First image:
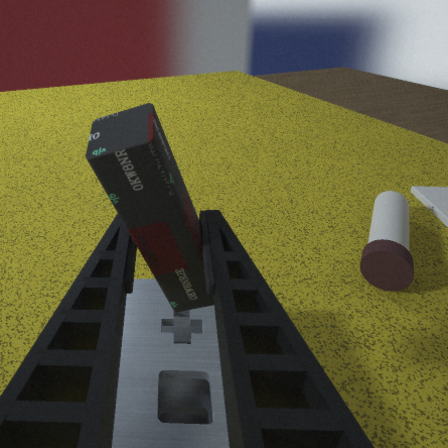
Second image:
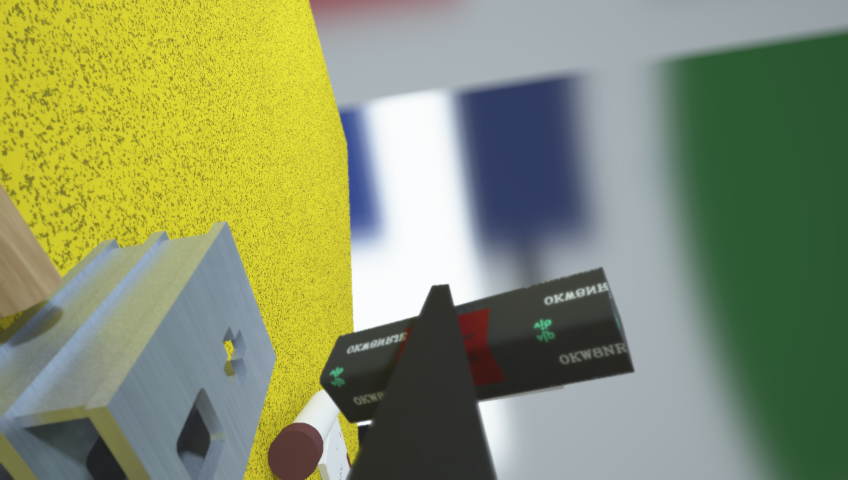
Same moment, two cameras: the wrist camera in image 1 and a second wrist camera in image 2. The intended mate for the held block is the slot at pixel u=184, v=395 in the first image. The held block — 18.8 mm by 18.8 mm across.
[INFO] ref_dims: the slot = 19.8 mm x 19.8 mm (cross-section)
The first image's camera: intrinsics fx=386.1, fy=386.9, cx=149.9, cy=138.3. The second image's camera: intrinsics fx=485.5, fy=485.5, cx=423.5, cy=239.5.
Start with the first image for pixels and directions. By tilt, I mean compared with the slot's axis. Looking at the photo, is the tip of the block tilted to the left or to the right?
To the right.
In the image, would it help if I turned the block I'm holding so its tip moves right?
No
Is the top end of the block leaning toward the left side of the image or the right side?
Left side
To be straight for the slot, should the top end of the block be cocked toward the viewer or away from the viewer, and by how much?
Away from the viewer, 17.1°
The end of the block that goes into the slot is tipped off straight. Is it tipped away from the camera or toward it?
away
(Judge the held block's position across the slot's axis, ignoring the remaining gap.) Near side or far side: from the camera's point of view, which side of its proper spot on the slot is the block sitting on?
Far side
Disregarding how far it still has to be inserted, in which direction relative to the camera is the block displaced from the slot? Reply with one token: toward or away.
away
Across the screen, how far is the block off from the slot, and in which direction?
3.0 mm to the right
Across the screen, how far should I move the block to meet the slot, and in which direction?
3.0 mm to the left
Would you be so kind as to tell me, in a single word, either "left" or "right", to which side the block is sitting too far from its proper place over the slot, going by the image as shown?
right
